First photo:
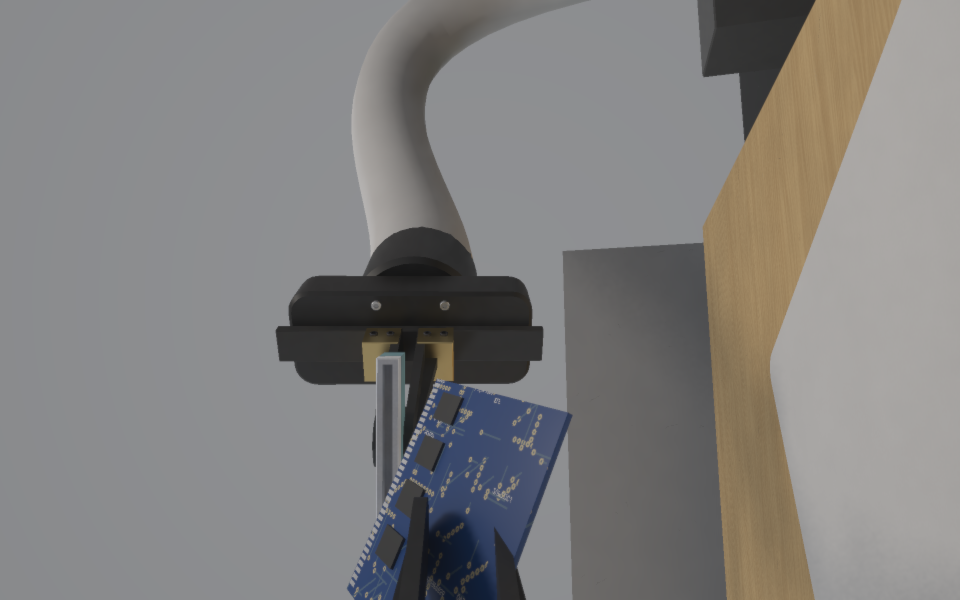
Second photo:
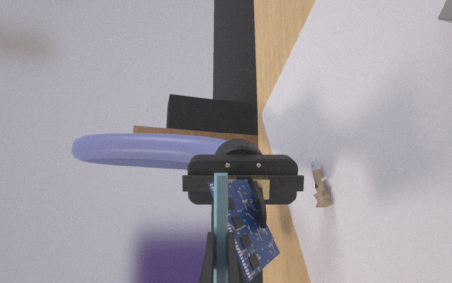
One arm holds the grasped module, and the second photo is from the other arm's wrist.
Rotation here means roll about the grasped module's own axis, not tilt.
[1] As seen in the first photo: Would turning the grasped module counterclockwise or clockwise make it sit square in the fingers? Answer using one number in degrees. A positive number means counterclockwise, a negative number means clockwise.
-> +26

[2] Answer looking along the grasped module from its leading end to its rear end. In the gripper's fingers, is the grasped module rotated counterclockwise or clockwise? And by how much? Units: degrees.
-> counterclockwise, 26 deg

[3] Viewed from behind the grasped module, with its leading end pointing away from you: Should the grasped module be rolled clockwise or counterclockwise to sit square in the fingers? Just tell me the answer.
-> counterclockwise
